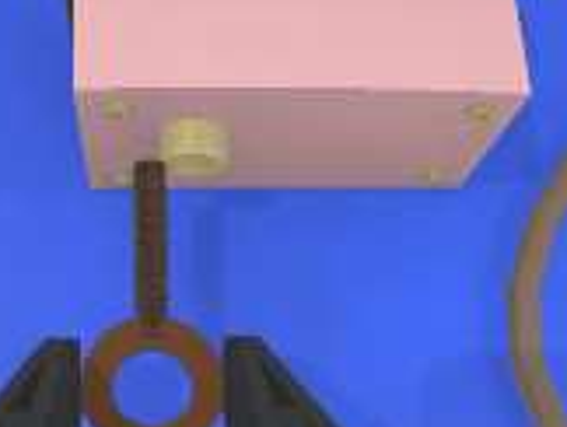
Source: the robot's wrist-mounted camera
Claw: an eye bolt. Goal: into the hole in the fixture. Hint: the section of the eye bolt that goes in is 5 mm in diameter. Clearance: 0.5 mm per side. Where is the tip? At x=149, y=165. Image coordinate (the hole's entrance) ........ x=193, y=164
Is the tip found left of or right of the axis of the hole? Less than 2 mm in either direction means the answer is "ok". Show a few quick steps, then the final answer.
Tip at x=149, y=165, hole at x=193, y=164
Gap along the axis ≈ 0.1 mm
Pushed straight in, it lands at x=149, y=164
Its miss has a component of 44.8 px left
Scale that way ≈ 7.05 px/mm
Offset = 44.8 / 7.05 = 6.4 mm
So: Left
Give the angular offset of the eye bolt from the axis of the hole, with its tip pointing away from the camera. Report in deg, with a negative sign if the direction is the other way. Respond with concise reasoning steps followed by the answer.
If it were straight, the eye bolt would be seen about 68° from end-on
It's seen about 68° from end-on
Its tail end leans 68 - 68 = 0°
So: 0
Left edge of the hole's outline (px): x=173, y=165
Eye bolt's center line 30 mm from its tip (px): x=152, y=374
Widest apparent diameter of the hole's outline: 41 px
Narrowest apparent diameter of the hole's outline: 15 px
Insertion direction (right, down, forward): [-0.01, -0.98, 0.20]
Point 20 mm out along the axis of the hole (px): x=197, y=300
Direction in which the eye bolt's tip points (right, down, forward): [-0.01, -0.98, 0.20]
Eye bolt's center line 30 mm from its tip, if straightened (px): x=152, y=374
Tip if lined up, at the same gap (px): x=193, y=165
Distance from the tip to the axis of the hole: 6.4 mm
